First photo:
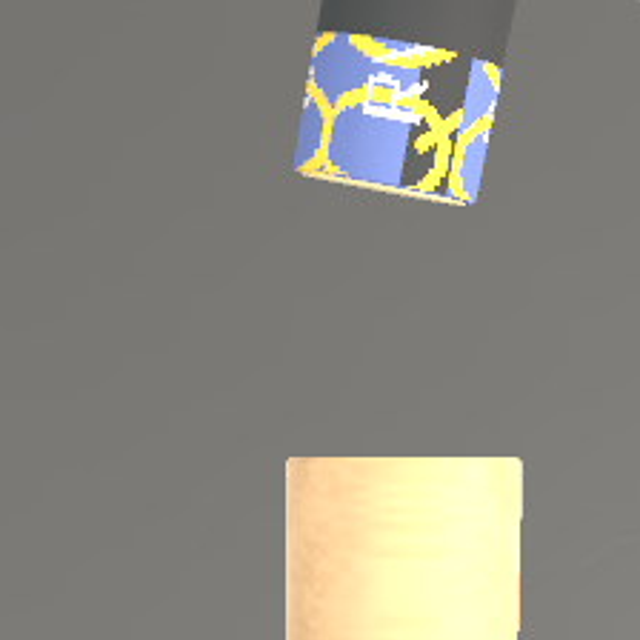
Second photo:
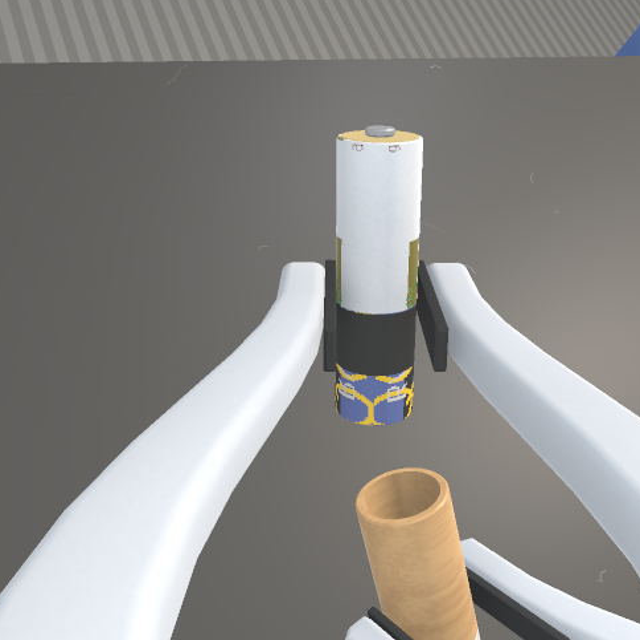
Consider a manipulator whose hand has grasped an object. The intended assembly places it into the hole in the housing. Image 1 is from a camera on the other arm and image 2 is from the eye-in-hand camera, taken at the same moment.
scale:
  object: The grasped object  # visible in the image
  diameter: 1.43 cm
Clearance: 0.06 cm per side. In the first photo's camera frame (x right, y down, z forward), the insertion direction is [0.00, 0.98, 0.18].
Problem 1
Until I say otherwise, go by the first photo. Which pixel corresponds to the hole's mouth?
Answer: (403, 457)
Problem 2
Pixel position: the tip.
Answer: (383, 190)
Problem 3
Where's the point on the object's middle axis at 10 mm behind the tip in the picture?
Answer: (409, 51)
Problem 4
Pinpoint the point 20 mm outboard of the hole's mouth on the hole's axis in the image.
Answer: (407, 194)
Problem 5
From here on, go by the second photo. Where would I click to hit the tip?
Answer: (373, 408)
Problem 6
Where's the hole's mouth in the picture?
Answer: (401, 494)
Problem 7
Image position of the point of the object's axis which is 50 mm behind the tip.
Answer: (379, 135)
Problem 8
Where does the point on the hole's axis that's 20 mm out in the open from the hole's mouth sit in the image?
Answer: (380, 404)
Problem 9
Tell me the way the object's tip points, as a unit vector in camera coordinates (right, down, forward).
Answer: [-0.01, 0.94, 0.33]
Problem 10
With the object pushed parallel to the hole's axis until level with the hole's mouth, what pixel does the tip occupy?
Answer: (395, 499)
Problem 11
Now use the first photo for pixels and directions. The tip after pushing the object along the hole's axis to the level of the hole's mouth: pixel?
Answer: (380, 457)
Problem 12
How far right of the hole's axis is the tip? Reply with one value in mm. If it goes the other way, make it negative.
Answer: -1.8
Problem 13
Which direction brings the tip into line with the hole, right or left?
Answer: Right
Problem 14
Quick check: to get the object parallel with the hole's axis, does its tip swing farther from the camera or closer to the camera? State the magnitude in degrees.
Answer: Closer, 8°
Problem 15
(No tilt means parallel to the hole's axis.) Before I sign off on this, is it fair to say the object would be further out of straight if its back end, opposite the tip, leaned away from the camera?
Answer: No
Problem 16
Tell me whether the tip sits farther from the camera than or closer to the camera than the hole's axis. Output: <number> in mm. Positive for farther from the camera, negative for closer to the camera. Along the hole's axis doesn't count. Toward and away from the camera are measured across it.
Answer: -0.3
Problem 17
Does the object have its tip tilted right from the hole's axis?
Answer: No
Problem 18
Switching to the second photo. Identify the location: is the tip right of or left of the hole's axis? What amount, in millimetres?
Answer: Left, 1.4 mm
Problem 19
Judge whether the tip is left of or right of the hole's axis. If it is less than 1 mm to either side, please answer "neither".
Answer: Left
